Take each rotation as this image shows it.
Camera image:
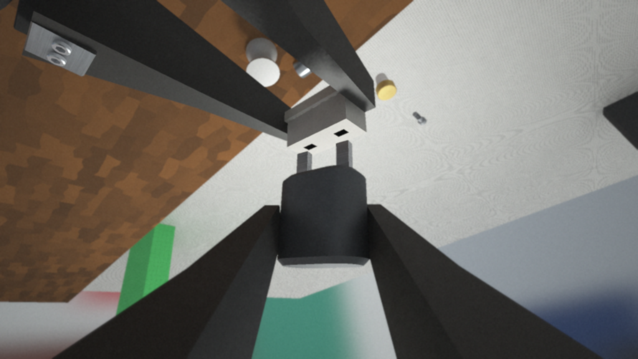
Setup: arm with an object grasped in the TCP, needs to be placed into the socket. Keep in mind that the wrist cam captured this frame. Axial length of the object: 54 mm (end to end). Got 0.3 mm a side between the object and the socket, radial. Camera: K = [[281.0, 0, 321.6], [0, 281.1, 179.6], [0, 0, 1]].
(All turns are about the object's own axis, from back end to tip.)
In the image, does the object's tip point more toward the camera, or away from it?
away

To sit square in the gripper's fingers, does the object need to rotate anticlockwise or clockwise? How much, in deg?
clockwise, 31°

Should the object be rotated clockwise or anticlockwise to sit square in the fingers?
clockwise
